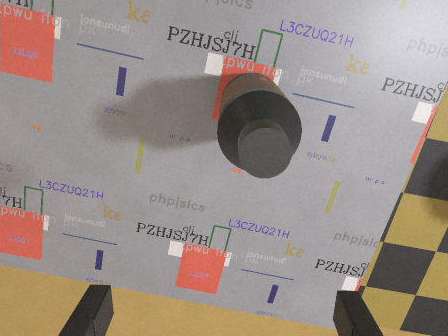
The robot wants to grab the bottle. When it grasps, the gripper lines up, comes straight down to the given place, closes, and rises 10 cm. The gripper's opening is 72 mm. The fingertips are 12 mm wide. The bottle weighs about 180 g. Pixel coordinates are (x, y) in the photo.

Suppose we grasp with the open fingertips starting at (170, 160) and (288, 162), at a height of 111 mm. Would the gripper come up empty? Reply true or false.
true
